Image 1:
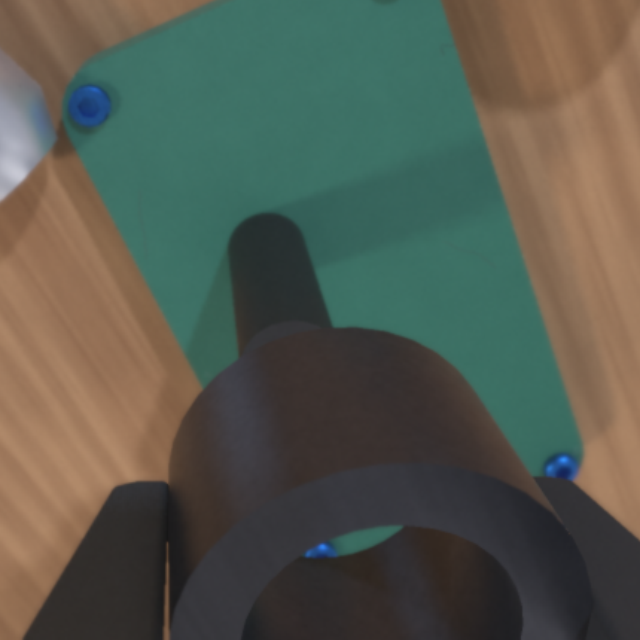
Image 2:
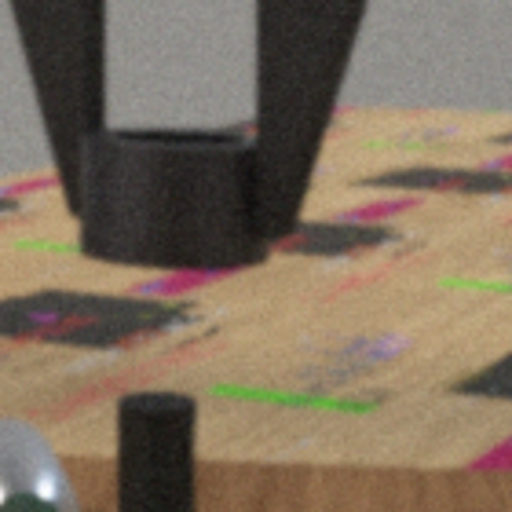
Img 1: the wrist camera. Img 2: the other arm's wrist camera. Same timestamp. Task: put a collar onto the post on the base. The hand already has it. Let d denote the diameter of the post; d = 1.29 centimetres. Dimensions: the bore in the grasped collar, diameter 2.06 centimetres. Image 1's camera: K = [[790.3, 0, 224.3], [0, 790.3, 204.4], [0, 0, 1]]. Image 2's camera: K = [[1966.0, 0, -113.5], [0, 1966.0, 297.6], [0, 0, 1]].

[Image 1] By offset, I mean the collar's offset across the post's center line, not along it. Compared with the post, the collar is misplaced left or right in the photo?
Right

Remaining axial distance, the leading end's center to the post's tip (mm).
23.7 mm

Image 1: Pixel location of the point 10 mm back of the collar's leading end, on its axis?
(354, 548)

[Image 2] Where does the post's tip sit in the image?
(156, 400)

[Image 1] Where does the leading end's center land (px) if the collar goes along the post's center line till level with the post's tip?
(299, 339)

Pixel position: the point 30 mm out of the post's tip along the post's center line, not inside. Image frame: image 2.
(156, 218)

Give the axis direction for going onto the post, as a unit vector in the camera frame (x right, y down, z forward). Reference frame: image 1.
[-0.04, -0.37, 0.93]

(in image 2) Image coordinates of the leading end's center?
(173, 254)

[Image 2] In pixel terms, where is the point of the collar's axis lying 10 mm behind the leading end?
(176, 193)

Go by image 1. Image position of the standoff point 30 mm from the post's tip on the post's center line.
(331, 554)

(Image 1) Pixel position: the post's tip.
(291, 366)

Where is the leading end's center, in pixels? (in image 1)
(330, 470)

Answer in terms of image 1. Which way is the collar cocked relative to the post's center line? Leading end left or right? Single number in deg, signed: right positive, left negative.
-2

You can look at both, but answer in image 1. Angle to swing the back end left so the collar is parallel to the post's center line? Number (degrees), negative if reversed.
2

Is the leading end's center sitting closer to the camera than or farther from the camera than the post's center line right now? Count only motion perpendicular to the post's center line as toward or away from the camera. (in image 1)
Closer

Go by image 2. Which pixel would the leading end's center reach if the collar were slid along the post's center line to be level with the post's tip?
(173, 396)

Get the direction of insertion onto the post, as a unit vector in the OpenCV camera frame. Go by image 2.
[0.03, 0.98, 0.20]
